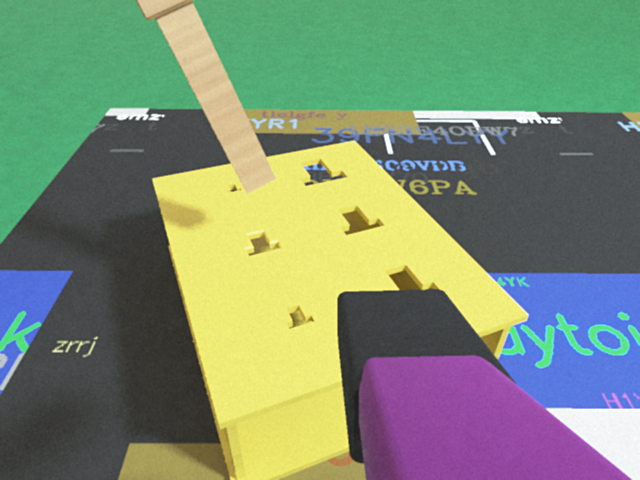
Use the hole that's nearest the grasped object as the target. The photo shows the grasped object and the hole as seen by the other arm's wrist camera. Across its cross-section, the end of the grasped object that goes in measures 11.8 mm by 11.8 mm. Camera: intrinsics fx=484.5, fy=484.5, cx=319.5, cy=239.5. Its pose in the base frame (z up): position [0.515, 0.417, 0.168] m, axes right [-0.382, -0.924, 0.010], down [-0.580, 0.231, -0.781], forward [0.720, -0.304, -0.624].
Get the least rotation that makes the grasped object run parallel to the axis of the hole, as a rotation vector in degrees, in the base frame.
[18, -14, 0]

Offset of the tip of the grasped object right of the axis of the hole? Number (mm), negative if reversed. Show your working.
Lower end at (258, 182), hole at (260, 241)
Gap along the axis ≈ 28.8 mm
Pushed straight in, it lands at (263, 242)
Its miss has a component of 3.1 px right
Scale that way ≈ 2.49 px/mm
Offset = 3.1 / 2.49 = 1.2 mm
=> 1.2

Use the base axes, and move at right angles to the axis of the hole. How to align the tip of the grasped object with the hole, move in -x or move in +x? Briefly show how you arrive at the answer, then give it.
Move right ≈ -1.2 mm, along [-0.24, -0.97, 0.00]
Move away from the camera ≈ 1.0 mm, along [0.97, -0.24, 0.00]
x: -1.2 × -0.24 + 1.0 × 0.97 = 1.3 mm
=> +x

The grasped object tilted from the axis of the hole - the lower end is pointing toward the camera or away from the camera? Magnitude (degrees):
toward, 10 degrees

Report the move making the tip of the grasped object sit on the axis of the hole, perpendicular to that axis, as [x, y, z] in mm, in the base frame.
[1.3, 0.9, 0.0]

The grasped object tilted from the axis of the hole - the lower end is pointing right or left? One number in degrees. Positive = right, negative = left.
21

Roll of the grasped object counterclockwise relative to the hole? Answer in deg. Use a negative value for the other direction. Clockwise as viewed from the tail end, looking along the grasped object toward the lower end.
0
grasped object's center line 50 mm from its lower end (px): (191, 47)
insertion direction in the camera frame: [-0.01, 0.78, 0.62]
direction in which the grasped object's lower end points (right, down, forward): [0.36, 0.79, 0.49]
